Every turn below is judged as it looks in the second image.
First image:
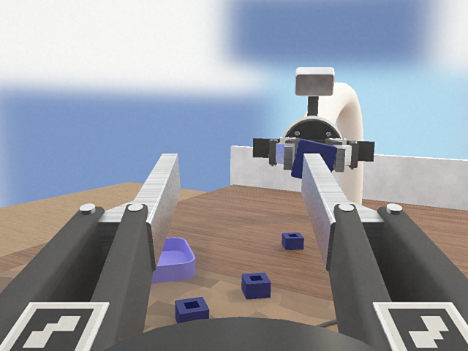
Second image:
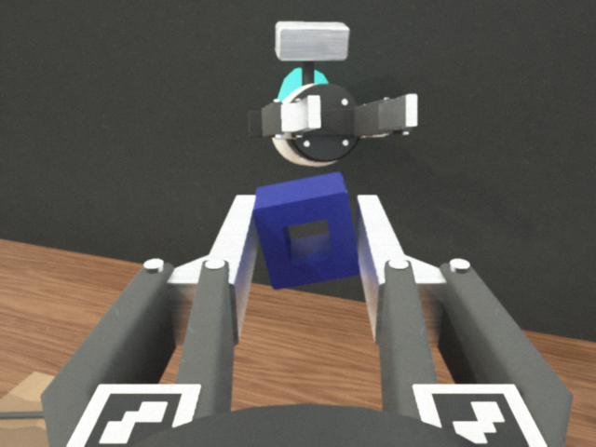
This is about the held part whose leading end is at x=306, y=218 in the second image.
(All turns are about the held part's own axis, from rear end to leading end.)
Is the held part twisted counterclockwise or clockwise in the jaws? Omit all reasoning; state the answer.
Counterclockwise
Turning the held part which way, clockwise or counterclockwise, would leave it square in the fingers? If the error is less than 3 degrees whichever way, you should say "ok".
Clockwise
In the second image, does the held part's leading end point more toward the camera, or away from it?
Away
